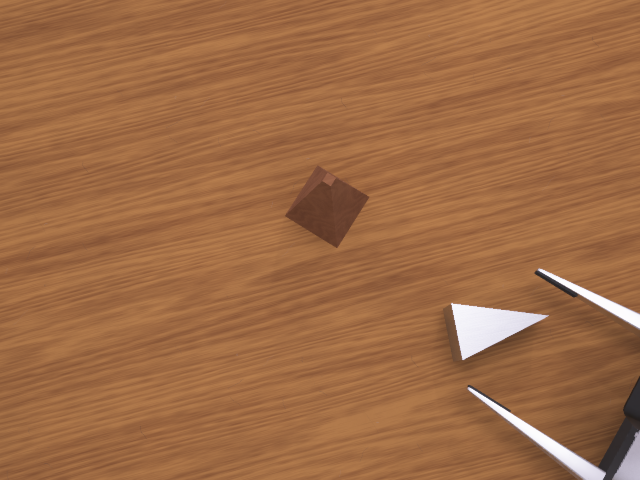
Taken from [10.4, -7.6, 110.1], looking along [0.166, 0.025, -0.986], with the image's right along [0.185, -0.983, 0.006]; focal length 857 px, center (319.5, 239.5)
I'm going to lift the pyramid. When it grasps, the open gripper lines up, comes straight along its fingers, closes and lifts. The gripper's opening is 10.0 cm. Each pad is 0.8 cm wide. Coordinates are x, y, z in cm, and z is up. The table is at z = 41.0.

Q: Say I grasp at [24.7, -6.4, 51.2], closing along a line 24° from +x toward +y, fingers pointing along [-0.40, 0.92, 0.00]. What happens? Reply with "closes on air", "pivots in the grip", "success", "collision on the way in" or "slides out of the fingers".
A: closes on air
